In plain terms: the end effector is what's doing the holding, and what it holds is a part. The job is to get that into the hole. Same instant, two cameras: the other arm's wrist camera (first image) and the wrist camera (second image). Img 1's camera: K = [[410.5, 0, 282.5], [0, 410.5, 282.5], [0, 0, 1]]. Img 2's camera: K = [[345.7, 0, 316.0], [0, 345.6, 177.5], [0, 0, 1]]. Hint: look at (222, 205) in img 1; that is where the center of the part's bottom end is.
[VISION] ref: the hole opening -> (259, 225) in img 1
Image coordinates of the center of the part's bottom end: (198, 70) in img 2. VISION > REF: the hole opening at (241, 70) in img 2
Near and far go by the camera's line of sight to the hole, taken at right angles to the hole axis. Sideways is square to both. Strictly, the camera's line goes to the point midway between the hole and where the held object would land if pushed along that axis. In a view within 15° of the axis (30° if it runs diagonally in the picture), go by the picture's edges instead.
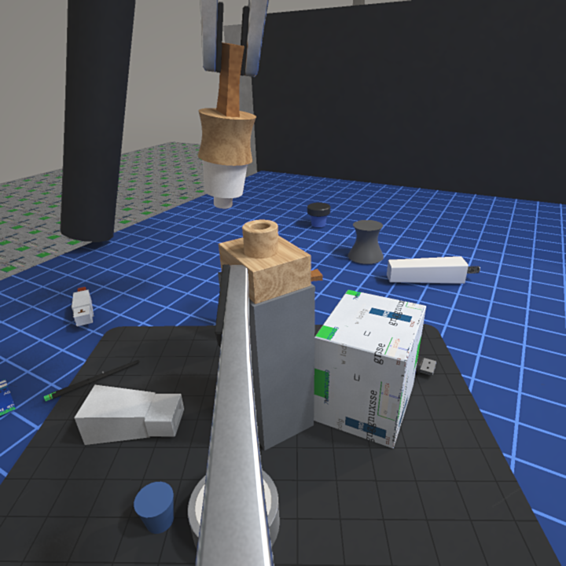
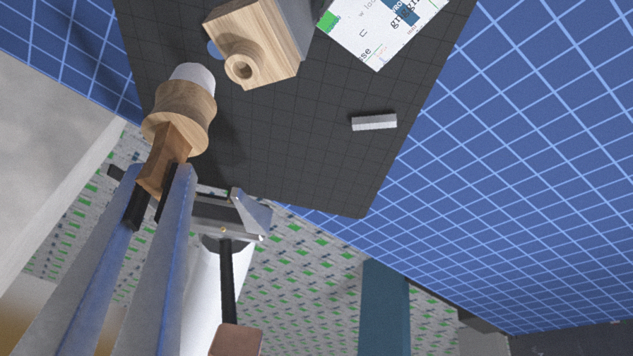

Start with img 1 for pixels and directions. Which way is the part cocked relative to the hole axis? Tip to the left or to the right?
left

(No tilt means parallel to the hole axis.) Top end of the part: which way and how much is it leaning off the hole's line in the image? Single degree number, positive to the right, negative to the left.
8°

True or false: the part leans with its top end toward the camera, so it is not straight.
True

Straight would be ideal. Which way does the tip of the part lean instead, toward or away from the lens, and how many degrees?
Away from the lens, 3°

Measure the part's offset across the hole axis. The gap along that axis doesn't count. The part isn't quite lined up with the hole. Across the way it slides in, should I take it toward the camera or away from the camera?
toward

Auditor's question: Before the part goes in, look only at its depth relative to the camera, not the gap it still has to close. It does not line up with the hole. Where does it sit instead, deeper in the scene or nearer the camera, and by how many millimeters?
Deeper in the scene, 4 mm

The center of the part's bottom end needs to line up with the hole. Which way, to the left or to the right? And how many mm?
17 mm right

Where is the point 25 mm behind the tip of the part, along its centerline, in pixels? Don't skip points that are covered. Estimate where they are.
(225, 153)

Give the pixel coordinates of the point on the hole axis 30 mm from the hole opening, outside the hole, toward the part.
(256, 164)

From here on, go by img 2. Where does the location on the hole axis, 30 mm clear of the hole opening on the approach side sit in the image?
(222, 108)

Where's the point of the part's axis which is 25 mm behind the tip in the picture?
(185, 106)

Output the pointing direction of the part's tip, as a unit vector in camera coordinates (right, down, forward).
[0.00, -0.79, 0.61]

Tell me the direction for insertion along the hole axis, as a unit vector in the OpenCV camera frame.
[0.15, -0.75, 0.64]

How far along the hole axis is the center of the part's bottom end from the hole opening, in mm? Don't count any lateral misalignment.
10 mm

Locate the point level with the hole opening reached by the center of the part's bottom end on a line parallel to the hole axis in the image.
(205, 59)

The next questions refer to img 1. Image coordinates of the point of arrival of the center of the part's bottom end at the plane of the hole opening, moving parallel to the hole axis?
(224, 225)

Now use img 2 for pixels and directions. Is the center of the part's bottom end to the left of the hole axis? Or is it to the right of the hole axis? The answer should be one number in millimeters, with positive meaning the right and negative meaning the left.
-17

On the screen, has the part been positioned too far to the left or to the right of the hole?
It has been positioned too far to the left.
